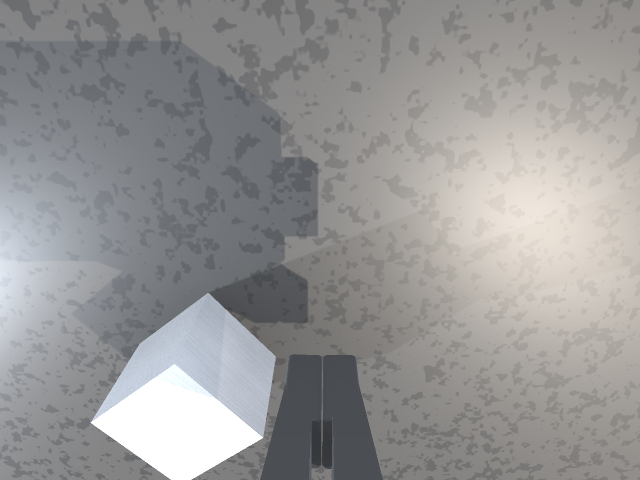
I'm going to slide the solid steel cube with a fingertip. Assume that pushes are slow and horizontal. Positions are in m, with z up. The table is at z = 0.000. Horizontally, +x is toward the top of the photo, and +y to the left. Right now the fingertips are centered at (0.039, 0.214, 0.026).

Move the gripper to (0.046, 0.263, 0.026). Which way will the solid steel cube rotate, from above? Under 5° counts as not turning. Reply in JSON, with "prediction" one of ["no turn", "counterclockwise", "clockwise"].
{"prediction": "counterclockwise"}

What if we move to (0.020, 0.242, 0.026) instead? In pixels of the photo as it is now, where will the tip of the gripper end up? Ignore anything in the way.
(233, 422)

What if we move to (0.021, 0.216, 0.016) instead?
(318, 397)

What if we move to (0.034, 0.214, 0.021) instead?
(322, 377)

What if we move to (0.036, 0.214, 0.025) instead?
(322, 383)
